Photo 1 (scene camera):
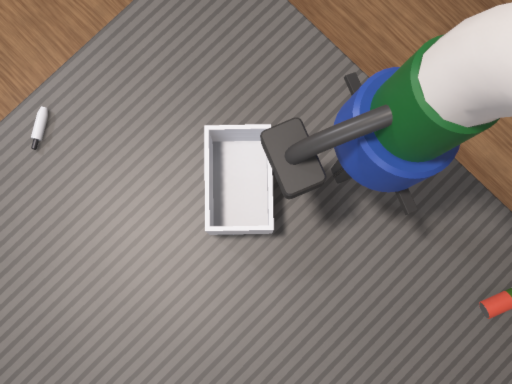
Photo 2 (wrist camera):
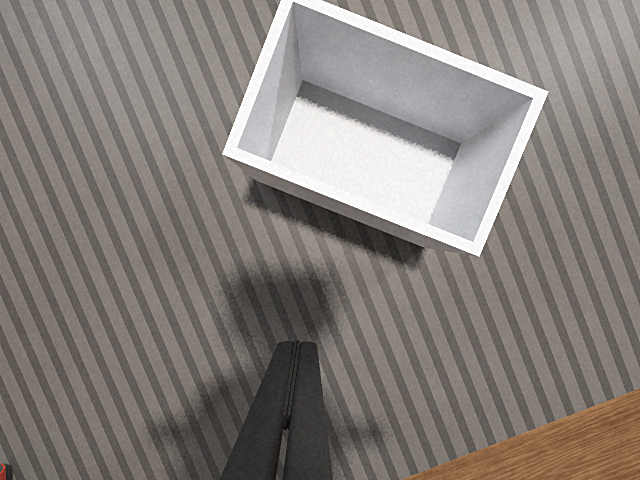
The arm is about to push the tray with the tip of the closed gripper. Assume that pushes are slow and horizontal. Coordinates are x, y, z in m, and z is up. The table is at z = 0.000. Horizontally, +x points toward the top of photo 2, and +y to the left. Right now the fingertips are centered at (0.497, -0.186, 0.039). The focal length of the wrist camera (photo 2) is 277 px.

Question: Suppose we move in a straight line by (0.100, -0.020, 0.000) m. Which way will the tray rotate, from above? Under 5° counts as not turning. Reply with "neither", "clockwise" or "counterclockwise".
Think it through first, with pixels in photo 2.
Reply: The push goes from (297, 346) to (346, 108).
In photo 2, it goes mostly up.
The center of mass is at (369, 149). Projected to the push's height, it's at (375, 137).
The push's line passes left of the center of mass.
Pushing up, left of the center of mass, turns it clockwise.
Answer: clockwise

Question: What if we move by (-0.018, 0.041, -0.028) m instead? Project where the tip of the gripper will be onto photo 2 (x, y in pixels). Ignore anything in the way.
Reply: (225, 357)

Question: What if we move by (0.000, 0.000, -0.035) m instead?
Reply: (303, 320)

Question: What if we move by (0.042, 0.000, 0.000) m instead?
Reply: (297, 248)

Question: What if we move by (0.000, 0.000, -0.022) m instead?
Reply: (301, 328)

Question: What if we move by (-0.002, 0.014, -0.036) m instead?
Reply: (279, 322)

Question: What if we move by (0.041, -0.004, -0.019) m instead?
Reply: (309, 248)
